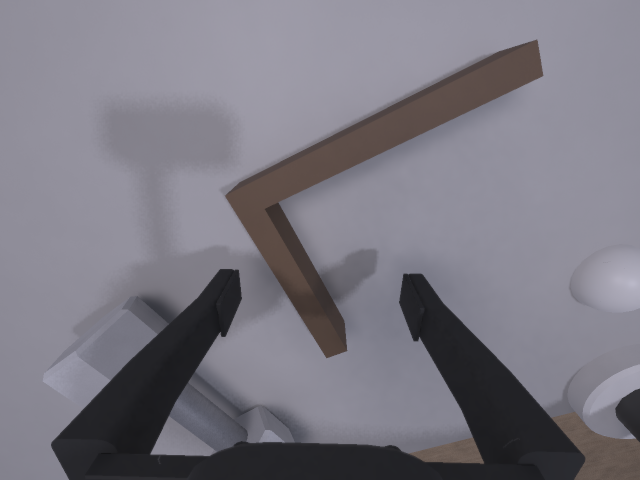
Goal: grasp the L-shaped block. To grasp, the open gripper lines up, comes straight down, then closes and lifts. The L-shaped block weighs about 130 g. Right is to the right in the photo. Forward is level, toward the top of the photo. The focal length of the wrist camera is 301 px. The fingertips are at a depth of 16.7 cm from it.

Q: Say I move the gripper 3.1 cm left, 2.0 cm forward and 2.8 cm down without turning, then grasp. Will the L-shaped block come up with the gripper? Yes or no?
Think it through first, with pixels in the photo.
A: Open fingertips: [199, 231] and [343, 234]
Their height above the table: 2.0 cm
Way in: clear.
The fingers overlap it by 1.2 cm from their tips.
Width at the pads: 2.6 cm
Once gripped, the pads press on it head-on.
Weight: about 130 g
Center of mass: [336, 202], 4.4 cm horizontally from the middle of where it's gripped
The pads can hold that.
Answer: Yes

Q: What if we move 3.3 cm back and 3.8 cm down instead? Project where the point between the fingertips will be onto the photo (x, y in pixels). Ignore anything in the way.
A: [321, 296]

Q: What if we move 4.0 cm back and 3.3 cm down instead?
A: [321, 309]

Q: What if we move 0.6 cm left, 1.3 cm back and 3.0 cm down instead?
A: [312, 278]

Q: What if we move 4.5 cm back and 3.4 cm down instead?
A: [321, 313]
